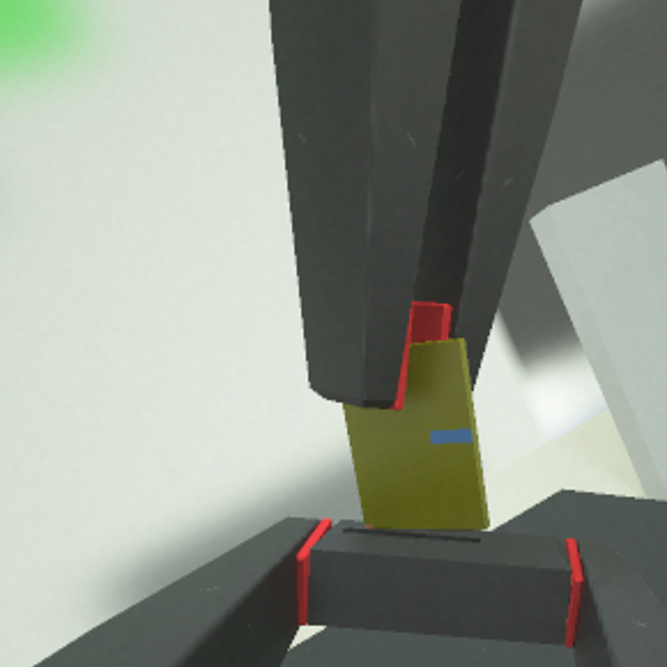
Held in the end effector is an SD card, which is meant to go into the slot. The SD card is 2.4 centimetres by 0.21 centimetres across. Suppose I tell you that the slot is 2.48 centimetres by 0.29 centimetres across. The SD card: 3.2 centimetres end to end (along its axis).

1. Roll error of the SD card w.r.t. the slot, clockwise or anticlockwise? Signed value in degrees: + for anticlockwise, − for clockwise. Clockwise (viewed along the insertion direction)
-21

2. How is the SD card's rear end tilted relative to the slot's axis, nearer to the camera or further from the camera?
Nearer

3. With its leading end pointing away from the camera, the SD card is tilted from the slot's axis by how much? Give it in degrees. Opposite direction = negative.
3

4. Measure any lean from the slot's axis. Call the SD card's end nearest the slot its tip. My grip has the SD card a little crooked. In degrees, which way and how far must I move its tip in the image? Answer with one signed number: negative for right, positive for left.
12°

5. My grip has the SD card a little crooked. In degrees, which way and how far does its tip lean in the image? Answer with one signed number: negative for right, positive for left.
-12°

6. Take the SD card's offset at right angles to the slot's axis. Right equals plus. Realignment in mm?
-2.4 mm

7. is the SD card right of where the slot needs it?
yes

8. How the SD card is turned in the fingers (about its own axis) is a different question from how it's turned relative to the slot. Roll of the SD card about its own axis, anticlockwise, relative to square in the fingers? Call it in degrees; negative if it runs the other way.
18
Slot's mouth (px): [412, 535]
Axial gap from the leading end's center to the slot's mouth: 2.2 mm
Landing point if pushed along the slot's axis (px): [425, 539]
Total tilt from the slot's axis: 13°
